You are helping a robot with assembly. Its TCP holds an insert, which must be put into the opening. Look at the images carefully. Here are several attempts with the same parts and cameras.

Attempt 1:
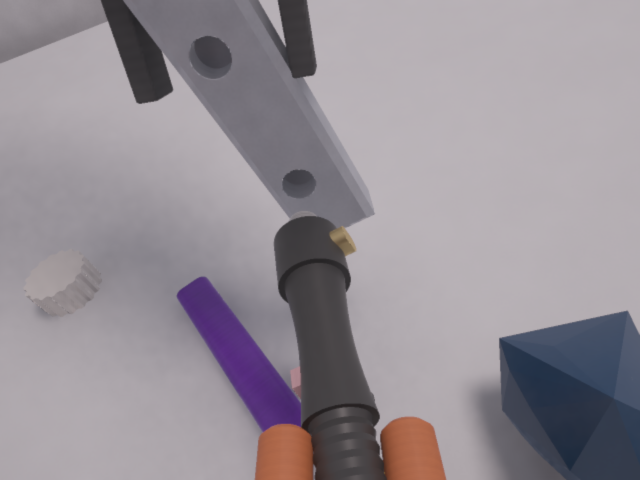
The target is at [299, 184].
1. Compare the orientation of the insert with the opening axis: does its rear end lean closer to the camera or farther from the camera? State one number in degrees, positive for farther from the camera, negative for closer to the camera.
3

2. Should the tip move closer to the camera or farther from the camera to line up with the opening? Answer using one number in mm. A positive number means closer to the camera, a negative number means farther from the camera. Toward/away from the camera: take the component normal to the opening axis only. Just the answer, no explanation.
5
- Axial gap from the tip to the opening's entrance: 12 mm

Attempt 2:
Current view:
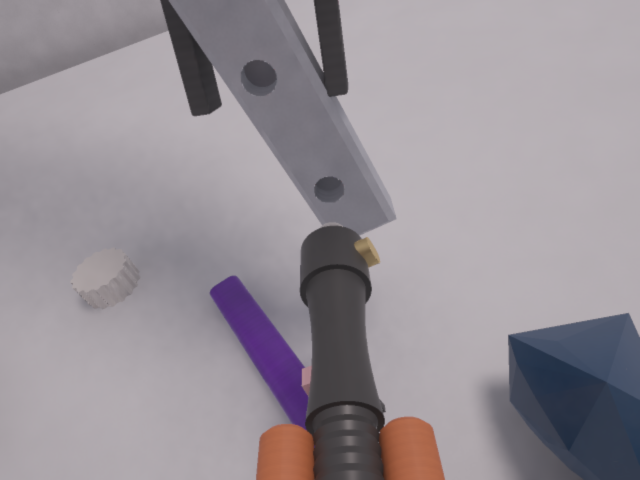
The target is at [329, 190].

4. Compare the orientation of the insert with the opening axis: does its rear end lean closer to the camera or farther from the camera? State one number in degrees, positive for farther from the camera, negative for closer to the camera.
0

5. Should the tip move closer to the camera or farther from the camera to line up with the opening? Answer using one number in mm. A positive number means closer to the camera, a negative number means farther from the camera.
0
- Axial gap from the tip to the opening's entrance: 23 mm

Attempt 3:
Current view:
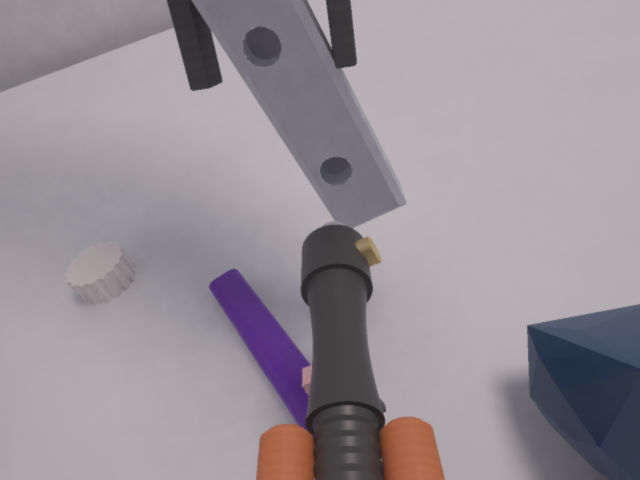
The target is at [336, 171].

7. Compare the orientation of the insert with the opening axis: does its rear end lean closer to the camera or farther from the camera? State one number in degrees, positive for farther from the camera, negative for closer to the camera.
1

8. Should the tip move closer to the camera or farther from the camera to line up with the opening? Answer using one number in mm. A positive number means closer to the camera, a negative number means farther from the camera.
8
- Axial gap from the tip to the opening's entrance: 19 mm

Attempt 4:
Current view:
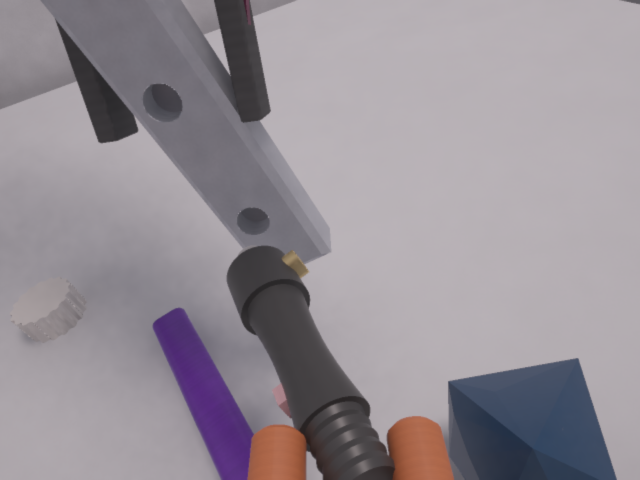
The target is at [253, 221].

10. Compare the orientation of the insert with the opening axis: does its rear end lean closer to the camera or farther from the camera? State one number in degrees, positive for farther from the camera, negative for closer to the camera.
-7

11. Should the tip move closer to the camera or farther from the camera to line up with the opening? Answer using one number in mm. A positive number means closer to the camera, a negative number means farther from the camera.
3
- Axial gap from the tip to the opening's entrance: 13 mm

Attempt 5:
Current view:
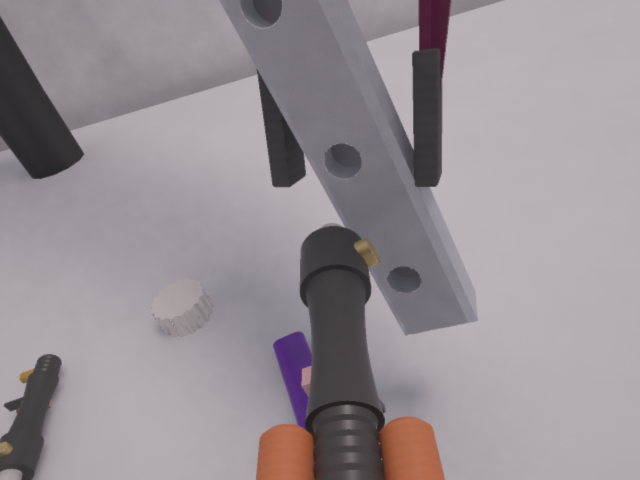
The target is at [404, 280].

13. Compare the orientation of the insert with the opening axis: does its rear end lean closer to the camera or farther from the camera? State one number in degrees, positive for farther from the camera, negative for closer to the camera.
1

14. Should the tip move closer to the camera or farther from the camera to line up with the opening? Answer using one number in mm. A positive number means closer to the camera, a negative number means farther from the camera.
-11
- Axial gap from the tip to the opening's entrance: 2 mm

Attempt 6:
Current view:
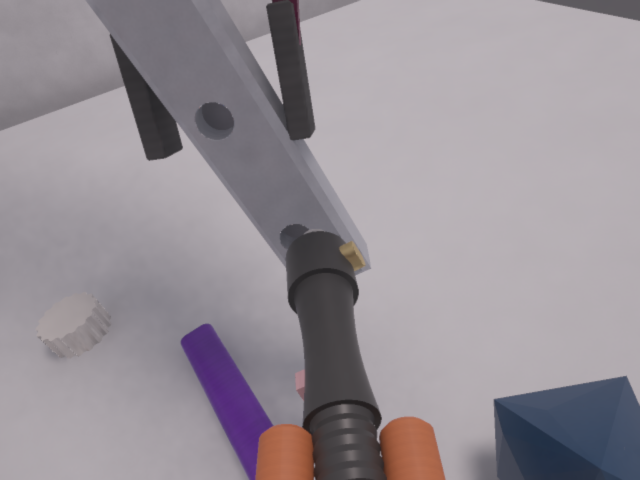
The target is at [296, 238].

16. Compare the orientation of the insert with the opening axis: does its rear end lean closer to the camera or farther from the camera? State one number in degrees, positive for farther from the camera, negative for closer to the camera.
2

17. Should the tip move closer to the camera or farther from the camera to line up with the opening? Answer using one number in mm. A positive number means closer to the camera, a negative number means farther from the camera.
-3
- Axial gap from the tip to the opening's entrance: 6 mm

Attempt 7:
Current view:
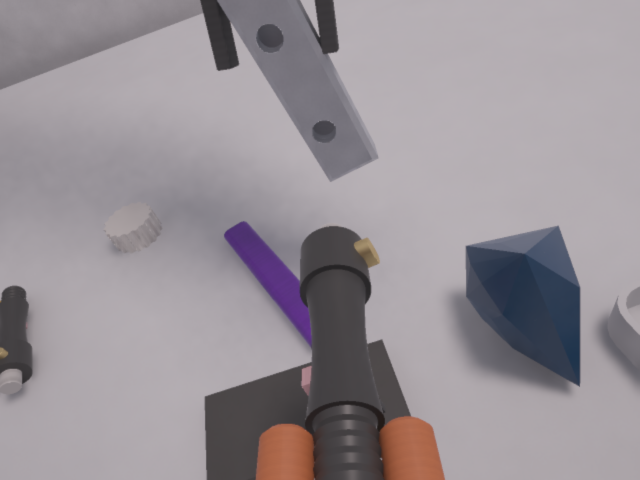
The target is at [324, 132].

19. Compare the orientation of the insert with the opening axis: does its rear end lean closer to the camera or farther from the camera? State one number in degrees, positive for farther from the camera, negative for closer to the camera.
0

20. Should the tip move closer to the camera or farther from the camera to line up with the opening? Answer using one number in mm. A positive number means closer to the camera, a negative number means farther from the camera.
0
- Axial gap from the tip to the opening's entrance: 68 mm

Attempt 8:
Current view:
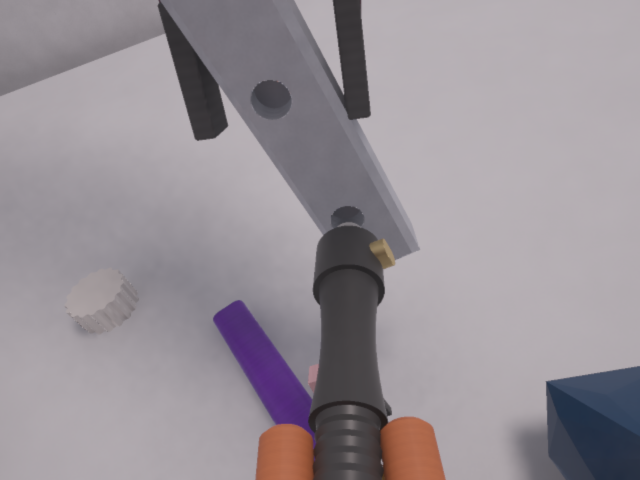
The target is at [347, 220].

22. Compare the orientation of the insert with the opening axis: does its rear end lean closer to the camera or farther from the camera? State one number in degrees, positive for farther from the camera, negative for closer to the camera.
-1

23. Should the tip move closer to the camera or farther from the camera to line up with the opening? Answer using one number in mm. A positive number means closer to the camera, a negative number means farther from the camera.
1
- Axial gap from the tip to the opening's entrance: 6 mm
